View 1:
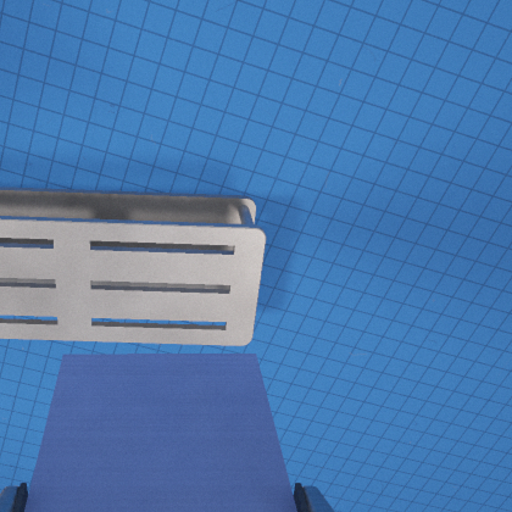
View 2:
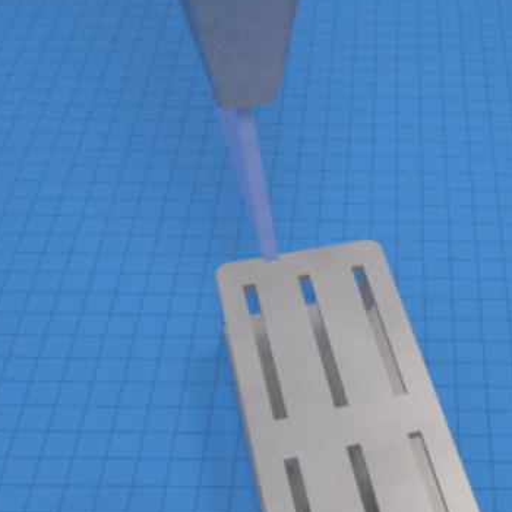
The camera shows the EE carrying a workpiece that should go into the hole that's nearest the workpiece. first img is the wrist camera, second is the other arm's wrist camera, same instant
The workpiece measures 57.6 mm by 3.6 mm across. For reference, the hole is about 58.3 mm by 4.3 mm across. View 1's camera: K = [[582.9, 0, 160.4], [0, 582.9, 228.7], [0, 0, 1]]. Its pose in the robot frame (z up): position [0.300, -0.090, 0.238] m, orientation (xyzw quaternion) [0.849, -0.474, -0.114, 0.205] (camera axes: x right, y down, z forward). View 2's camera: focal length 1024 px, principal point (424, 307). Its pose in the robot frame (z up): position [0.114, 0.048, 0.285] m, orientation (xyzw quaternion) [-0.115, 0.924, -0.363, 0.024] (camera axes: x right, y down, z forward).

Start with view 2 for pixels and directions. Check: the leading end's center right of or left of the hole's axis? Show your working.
Leading end at (248, 190), hole at (264, 348)
Gap along the axis ≈ 67.3 mm
Pushed straight in, it lands at (266, 349)
Its miss has a component of 2.5 px right
Scale that way ≈ 3.16 px/mm
Offset = 2.5 / 3.16 = 0.8 mm
=> Right

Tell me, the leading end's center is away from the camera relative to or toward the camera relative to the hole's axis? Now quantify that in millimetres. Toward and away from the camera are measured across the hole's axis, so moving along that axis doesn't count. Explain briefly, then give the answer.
View 2: leading end at (248, 190), hole at (264, 348)
View 1: leading end at (159, 358), hole at (162, 247)
Let g be the gap along the axis, d the offset away from view 2's camera, and s the offset to the right in view 2
s ≈ 0.8 mm
In view 2 it looks 43.2 mm out along the axis: 0.65 g + 0.76 d = 43.2
In view 1 it looks -1.0 mm across the axis (right is positive): 0.99 d - 0.14 s = -1.0
Solving: g = 67.5 mm, d = -0.9 mm
=> Toward, 0.9 mm

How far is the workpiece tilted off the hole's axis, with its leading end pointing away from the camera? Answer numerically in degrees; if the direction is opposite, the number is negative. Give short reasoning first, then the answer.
Leading end at (248, 190)
20 mm back along its center line: (237, 131)
If it were straight, that would be at (241, 130)
The difference has a component of 0.1 px toward the camera
At about 2.4 px/mm, that's 0.1 / 2.4 = 0.0 mm
Its rear end leans asin(0.0 / 20) = 0° that way
=> 0

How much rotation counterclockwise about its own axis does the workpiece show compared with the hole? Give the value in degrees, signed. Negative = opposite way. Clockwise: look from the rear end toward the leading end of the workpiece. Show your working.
Across its leading end, its midline runs from (242, 191) to (255, 188)
Matched to the hole, that would run from (241, 191) to (255, 188)
So it's rolled about 2° counterclockwise
=> 2

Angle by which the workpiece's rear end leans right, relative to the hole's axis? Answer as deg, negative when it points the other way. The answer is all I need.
-3

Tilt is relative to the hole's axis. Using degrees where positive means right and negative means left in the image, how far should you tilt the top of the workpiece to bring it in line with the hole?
3°
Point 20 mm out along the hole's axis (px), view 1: (162, 273)
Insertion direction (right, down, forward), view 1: [0.00, -0.46, 0.89]
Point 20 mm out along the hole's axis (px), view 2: (259, 305)
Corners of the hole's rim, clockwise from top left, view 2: (242, 285), (255, 283), (288, 417), (274, 420)
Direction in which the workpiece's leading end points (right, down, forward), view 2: [0.02, 0.67, 0.74]
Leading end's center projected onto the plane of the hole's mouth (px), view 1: (160, 249)
